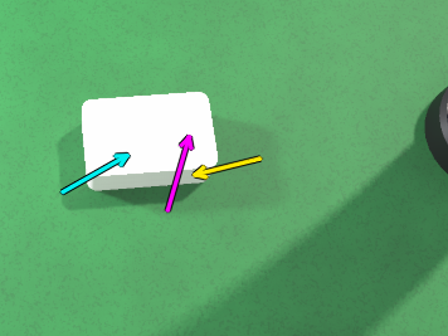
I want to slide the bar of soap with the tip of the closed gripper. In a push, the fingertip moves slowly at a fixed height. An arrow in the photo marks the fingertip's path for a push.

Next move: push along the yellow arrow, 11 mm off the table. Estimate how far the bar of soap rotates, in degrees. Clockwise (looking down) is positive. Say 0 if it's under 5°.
14
